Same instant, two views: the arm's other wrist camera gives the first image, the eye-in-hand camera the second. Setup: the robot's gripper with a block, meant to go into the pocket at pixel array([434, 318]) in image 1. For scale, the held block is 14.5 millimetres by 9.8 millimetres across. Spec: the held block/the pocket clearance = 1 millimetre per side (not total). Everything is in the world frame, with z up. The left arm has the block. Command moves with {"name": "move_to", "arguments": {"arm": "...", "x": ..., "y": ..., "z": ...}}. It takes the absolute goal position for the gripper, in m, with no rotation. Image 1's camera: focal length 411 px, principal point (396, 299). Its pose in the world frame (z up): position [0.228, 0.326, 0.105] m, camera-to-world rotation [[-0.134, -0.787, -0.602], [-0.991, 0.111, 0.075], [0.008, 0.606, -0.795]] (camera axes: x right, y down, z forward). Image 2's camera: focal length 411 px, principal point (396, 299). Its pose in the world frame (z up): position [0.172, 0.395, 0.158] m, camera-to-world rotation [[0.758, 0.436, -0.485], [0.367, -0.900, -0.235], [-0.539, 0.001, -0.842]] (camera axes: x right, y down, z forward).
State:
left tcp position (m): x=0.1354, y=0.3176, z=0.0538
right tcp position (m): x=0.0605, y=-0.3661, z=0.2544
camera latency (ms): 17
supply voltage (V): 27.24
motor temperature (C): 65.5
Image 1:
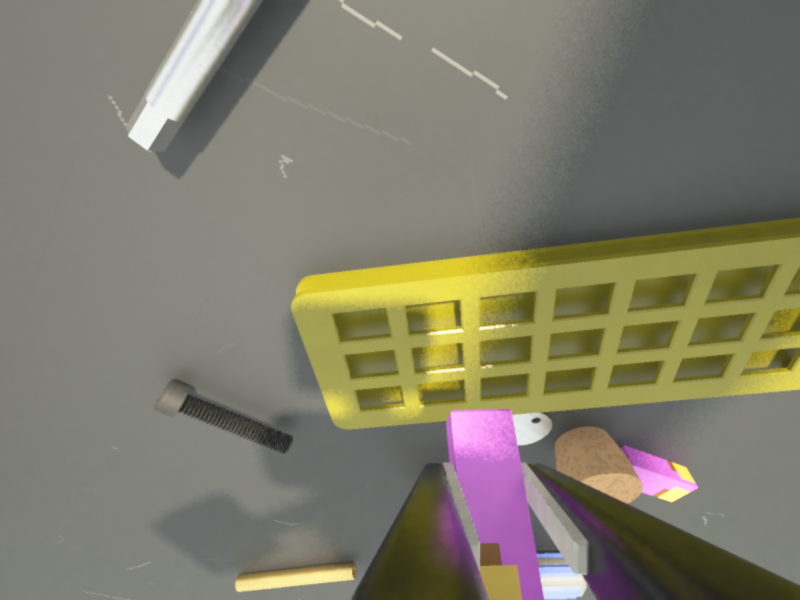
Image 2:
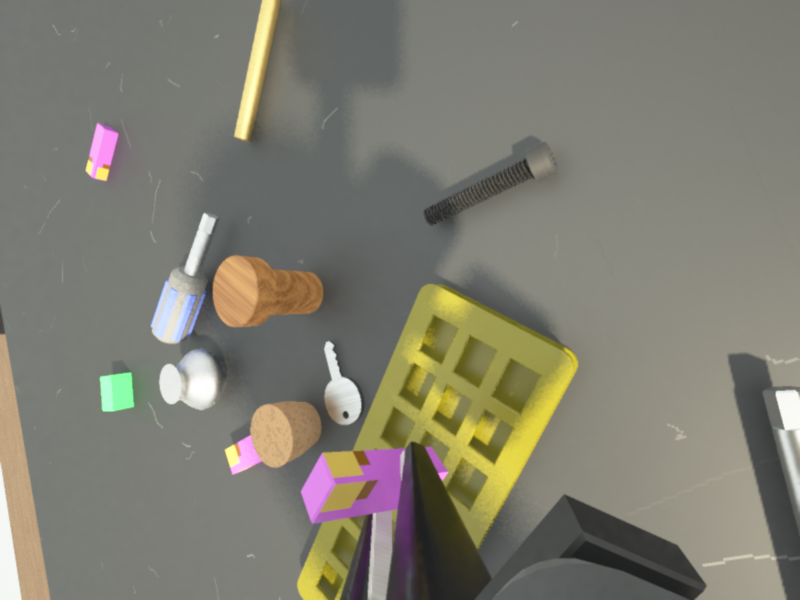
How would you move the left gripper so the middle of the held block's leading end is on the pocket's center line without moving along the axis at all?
{"name": "move_to", "arguments": {"arm": "left", "x": 0.1406, "y": 0.3254, "z": 0.0538}}
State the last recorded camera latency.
17 ms
